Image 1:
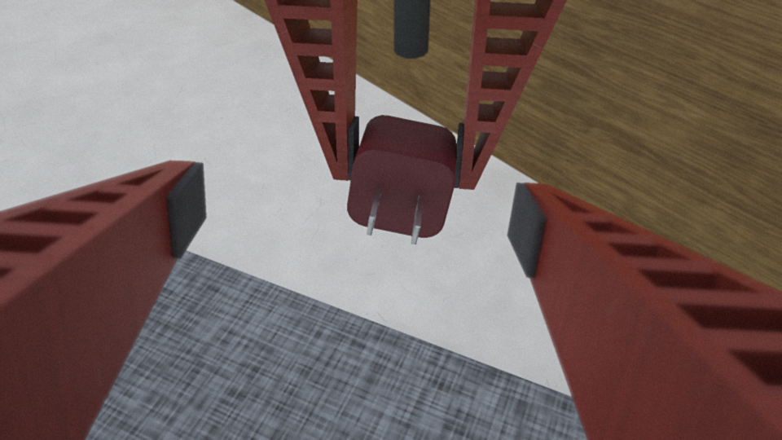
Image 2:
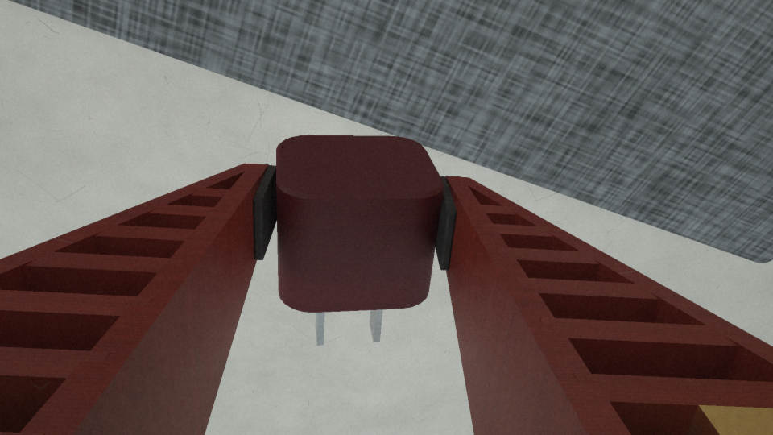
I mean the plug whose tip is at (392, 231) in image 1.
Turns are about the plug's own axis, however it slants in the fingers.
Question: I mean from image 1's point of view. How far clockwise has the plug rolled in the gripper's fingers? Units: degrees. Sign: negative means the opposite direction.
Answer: +8

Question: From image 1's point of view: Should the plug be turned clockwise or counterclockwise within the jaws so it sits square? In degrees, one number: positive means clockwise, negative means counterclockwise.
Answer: -8

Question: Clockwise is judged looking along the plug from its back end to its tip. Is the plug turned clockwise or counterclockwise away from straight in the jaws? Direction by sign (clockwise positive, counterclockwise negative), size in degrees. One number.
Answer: -8

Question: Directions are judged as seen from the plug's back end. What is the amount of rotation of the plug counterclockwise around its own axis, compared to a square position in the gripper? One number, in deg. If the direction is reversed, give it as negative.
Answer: +8
